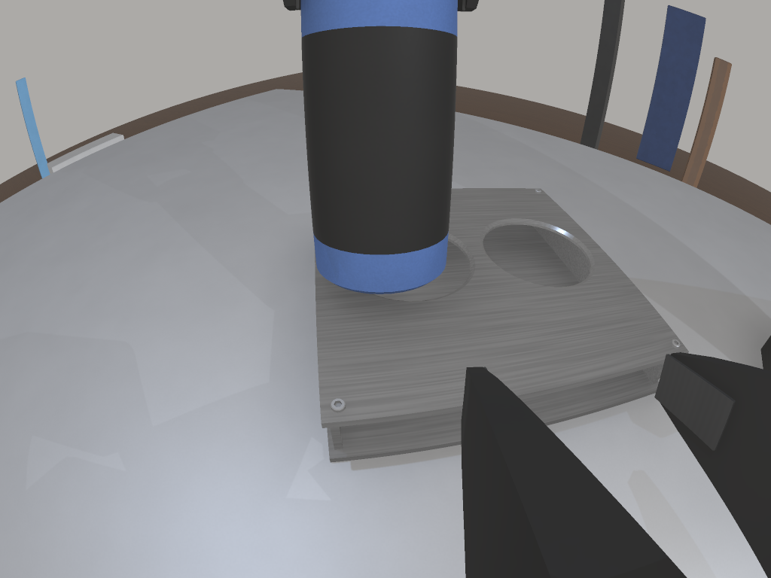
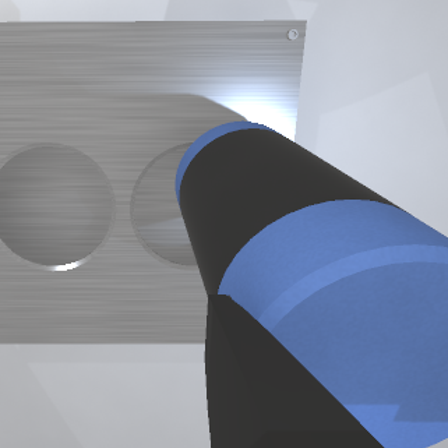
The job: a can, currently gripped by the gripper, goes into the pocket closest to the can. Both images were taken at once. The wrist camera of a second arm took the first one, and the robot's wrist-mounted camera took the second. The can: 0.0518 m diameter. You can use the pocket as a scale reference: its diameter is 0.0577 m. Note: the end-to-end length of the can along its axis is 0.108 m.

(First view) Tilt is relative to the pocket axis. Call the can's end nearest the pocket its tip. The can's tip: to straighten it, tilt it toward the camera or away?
Away, by 8°.
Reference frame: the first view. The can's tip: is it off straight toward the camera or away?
Toward, by 8°.
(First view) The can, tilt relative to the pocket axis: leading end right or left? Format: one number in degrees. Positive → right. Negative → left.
2
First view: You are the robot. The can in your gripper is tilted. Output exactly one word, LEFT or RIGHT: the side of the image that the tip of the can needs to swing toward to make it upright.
LEFT
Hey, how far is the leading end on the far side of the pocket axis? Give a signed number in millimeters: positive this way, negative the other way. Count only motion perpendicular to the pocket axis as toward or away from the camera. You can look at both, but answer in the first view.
-17.6
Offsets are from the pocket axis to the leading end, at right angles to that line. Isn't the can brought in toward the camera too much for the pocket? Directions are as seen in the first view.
Yes
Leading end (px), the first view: (381, 262)
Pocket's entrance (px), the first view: (407, 256)
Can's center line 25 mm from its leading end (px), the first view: (380, 203)
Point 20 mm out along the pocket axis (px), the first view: (410, 217)
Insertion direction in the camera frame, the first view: [-0.02, 0.77, 0.64]
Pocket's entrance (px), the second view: (196, 209)
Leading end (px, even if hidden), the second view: (234, 180)
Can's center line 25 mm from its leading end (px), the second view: (251, 202)
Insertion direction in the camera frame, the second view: [0.01, -0.26, 0.97]
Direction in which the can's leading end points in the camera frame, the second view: [0.01, -0.40, 0.92]
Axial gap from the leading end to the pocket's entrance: 8.6 mm
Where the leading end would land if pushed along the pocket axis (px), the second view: (229, 177)
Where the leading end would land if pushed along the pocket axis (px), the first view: (380, 279)
